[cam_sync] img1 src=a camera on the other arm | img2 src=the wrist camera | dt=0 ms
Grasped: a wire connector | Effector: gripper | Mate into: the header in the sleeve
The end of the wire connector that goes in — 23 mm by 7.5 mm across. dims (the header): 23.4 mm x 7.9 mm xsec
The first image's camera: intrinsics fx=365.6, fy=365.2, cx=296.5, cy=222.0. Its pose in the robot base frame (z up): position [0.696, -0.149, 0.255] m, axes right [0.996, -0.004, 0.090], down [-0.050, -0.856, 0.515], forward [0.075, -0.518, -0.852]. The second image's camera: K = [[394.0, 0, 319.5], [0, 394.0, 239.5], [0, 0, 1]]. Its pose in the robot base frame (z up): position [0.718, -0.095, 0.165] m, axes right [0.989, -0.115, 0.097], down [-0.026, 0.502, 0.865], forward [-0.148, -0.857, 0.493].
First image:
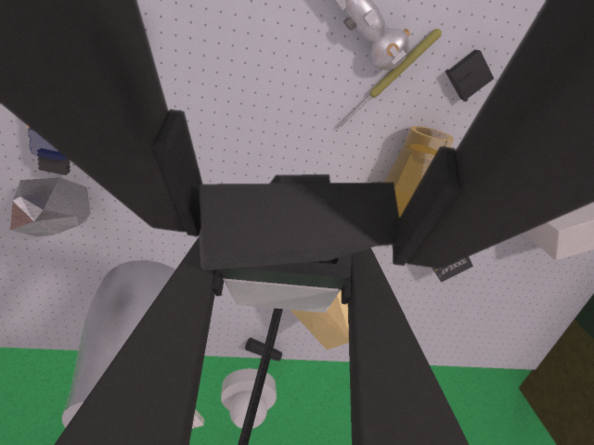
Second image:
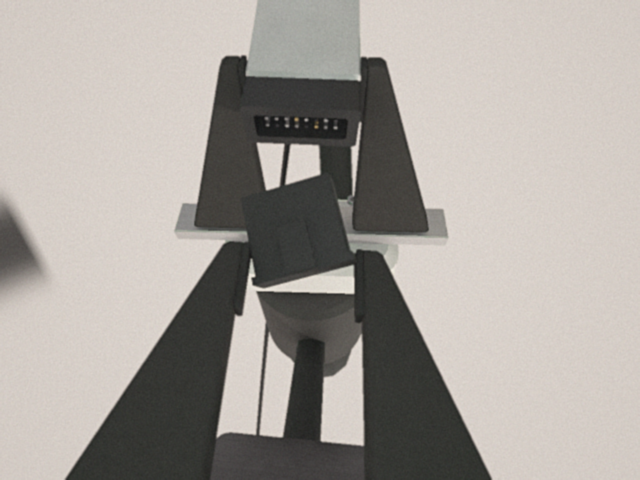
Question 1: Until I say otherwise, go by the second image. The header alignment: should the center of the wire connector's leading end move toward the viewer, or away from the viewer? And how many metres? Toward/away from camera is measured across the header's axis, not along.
toward, 0.006 m
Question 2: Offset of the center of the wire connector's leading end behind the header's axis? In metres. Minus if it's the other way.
+0.006
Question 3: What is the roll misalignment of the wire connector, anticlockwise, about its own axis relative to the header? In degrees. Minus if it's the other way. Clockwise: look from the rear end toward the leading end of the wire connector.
+13
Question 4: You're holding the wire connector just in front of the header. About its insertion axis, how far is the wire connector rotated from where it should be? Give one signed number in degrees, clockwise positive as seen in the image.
-13°
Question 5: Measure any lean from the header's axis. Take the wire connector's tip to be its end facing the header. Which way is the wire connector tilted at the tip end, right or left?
Left
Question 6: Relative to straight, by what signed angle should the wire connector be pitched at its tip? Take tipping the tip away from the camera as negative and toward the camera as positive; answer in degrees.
-8°
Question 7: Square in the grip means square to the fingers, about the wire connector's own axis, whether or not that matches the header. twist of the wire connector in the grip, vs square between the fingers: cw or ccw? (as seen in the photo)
ccw
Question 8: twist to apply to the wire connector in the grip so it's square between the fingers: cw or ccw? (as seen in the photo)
cw
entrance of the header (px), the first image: (285, 242)
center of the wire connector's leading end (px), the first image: (267, 243)
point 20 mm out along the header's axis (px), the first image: (287, 200)
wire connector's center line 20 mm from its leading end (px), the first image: (303, 219)
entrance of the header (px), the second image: (301, 127)
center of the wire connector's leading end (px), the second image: (287, 189)
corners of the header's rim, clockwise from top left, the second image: (252, 115), (348, 118), (346, 139), (257, 136)
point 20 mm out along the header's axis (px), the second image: (296, 195)
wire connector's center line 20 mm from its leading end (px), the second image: (304, 265)
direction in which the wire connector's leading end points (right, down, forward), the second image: [-0.22, -0.94, 0.25]
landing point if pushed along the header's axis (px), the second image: (291, 143)
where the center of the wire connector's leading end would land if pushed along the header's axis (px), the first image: (269, 268)
